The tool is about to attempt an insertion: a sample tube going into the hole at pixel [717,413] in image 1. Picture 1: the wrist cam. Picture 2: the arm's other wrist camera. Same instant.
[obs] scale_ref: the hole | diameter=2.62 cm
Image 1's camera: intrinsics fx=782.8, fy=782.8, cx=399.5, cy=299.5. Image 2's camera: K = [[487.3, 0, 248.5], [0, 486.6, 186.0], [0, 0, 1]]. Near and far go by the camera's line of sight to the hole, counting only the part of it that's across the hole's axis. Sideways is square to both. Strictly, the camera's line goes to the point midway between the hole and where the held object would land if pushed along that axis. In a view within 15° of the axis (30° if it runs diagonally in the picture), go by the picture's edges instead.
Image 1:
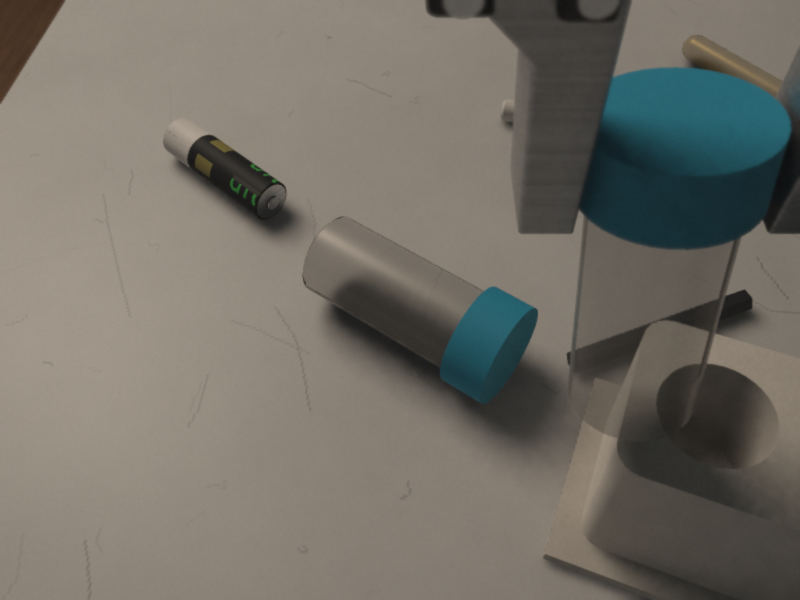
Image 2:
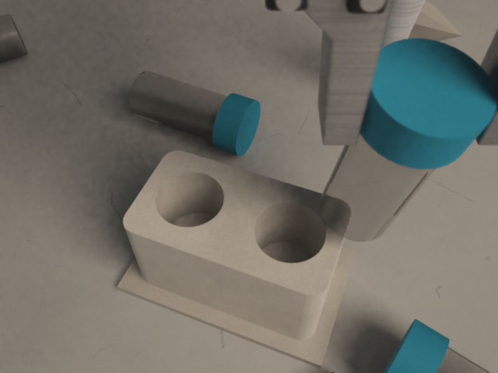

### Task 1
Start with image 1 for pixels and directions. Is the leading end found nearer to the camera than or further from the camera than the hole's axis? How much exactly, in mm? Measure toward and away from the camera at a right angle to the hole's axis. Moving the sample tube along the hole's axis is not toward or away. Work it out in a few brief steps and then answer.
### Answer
Image 1: leading end at (630, 394), hole at (717, 413)
Image 2: leading end at (355, 209), hole at (290, 231)
Let g be the gap along the axis, d the offset away from image 1's camera, and s the offset to the right in image 1
s ≈ -17.1 mm
In image 1 it looks -5.7 mm out along the axis: 0.59 g + 0.81 d + 0.06 s = -5.7
In image 2 it looks 10.5 mm out along the axis: 0.54 g - 0.76 d + 0.37 s = 10.5
Solving: g = 11.4 mm, d = -14.1 mm
So: nearer, 14.1 mm
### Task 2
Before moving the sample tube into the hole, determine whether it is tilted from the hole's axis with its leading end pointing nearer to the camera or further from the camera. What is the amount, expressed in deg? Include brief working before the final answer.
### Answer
Leading end at (630, 394)
50 mm back along its center line: (665, 197)
If it were straight, that would be at (704, 227)
The difference has a component of 15.3 px further from the camera
At about 4.48 px/mm, that's 15.3 / 4.48 = 3.4 mm
Its upper end leans asin(3.4 / 50) = 4° that way, so its leading end points nearer to the camera
So: nearer, 4°
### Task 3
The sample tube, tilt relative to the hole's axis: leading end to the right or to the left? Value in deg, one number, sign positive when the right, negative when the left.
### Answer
9
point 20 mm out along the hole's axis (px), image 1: (749, 363)
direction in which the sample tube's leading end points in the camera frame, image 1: [0.09, 0.72, 0.69]
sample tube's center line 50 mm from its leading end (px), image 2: (408, 123)
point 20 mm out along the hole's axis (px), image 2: (294, 198)
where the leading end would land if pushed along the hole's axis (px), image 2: (349, 227)
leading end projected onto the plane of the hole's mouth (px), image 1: (617, 420)
